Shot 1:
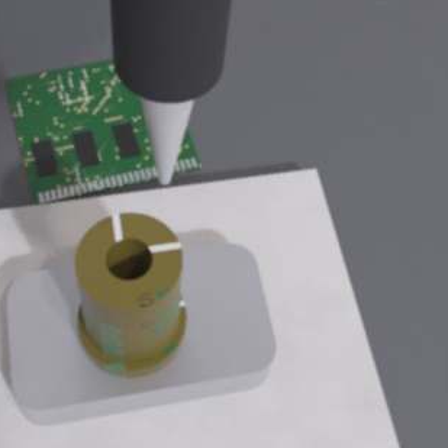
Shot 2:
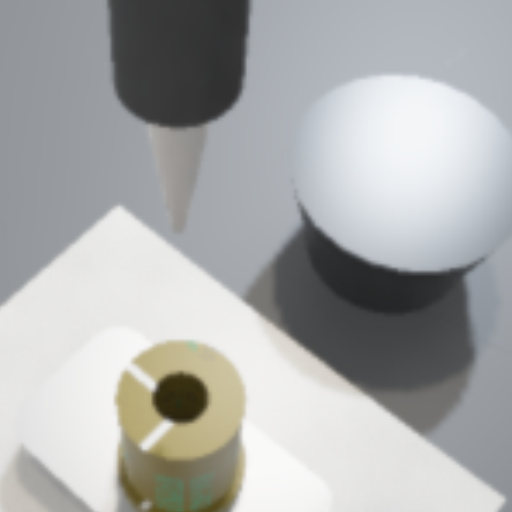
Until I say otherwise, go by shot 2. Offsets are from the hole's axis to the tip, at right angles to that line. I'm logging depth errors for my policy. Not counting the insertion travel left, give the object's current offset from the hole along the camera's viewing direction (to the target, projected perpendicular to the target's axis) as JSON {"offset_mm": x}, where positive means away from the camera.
{"offset_mm": 9.6}
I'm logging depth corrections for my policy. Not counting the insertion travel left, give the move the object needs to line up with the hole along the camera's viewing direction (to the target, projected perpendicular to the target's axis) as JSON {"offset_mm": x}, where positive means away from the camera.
{"offset_mm": -9.6}
